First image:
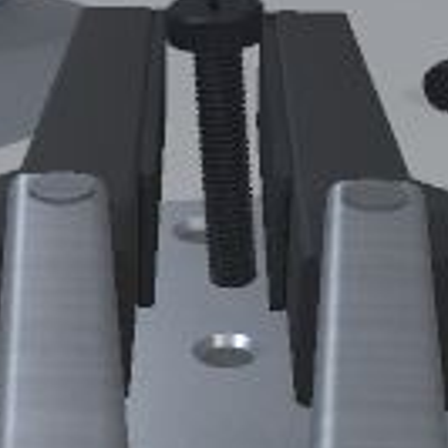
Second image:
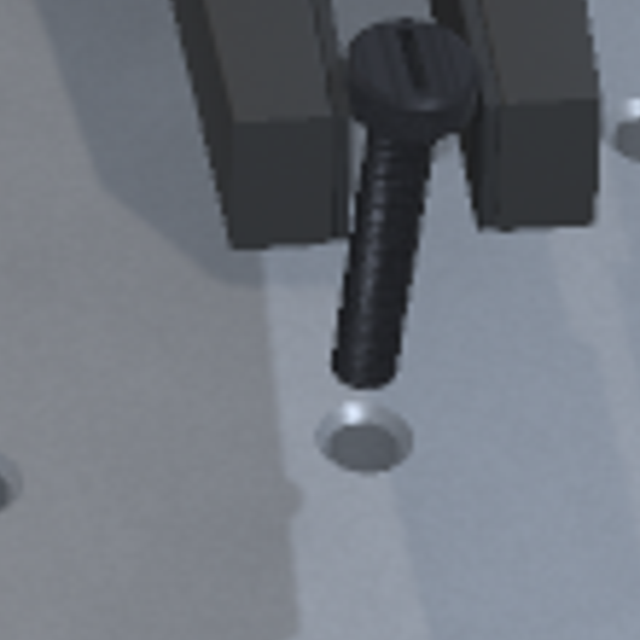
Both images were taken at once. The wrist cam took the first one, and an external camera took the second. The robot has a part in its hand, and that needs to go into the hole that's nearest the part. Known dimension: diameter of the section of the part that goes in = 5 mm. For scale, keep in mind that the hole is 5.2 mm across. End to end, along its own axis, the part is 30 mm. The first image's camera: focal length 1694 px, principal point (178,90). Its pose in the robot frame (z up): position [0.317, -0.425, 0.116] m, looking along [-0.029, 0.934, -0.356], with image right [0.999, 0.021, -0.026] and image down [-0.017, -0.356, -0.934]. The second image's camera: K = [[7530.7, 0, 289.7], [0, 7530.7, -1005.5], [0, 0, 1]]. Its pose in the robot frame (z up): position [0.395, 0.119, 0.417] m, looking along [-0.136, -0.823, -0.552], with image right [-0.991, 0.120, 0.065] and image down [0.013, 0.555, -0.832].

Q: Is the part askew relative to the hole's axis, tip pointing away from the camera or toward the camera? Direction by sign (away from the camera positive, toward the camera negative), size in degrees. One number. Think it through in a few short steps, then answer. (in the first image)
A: Tip at (233,278)
20 mm back along its center line: (220,95)
If it were straight, that would be at (230,95)
The difference has a component of 0.2 px away from the camera
At about 3.66 px/mm, that's 0.2 / 3.66 = 0.1 mm
Its upper end leans asin(0.1 / 20) = 0° that way
Answer: 0

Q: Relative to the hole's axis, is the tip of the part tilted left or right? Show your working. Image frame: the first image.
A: Tip at (233,278)
20 mm back along its center line: (220,95)
If it were straight, that would be at (230,95)
The difference has a component of 9.9 px left
At about 10.27 px/mm, that's 9.9 / 10.27 = 1.0 mm
Its upper end leans asin(1.0 / 20) = 3° that way, so its tip points right
Answer: right

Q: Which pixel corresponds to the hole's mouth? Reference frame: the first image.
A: (227,350)

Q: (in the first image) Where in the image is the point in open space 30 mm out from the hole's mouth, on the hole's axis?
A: (222,79)

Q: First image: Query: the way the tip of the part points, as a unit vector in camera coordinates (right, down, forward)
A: [0.07, 0.93, 0.35]

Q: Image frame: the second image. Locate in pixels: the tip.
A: (363,368)

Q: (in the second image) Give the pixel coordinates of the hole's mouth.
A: (364,438)

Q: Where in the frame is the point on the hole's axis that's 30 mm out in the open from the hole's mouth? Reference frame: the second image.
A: (394,128)

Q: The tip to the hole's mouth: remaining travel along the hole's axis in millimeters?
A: 7.9 mm

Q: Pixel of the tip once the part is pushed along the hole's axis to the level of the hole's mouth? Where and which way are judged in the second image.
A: (355,448)

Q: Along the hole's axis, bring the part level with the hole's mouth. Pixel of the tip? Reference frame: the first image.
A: (234,345)

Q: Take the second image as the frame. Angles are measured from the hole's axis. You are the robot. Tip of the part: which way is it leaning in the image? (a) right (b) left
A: b

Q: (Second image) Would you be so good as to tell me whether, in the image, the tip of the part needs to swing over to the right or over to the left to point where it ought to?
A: It needs to swing 3° over to the right.
